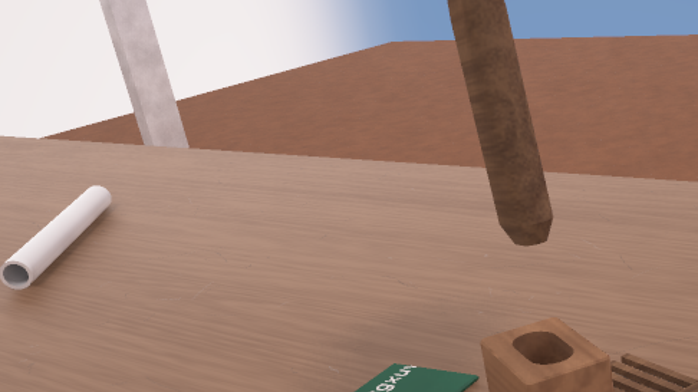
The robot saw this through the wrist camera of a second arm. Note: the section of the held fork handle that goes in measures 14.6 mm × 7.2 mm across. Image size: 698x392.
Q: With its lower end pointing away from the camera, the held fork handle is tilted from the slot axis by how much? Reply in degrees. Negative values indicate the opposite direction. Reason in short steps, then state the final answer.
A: If it were straight, the held fork handle would be seen about 71° from end-on
It's seen about 82° from end-on
Its top leans 82 - 71 = 11° away from the camera, so its lower end points toward the camera
So: -11
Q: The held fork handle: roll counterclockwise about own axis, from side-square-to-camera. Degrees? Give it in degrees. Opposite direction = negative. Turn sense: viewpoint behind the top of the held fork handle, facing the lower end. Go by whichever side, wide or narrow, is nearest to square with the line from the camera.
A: 21
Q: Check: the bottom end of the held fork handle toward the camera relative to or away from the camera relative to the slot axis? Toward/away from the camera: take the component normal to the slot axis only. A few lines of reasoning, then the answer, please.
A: Lower end at (530,242), slot at (542,347)
Gap along the axis ≈ 22.0 mm
Pushed straight in, it lands at (546,350)
Its miss has a component of 3.7 px toward the camera
Scale that way ≈ 2.18 px/mm
Offset = 3.7 / 2.18 = 1.7 mm
So: Toward
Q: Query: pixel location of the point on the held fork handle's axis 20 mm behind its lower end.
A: (505,132)
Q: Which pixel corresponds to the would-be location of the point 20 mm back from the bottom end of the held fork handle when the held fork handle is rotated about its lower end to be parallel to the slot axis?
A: (514,133)
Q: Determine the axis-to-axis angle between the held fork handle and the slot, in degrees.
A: 11°
